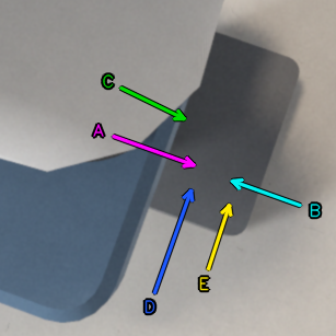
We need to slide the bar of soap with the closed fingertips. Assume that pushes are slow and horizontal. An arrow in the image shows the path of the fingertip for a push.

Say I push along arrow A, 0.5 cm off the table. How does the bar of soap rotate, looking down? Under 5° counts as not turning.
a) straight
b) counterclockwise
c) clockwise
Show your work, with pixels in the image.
The push goes from (113, 136) to (193, 165).
In the image, it goes mostly right.
The center of mass is at (212, 133).
The push's line passes below the center of mass.
Pushing right, below the center of mass, turns it counterclockwise.
Answer: b
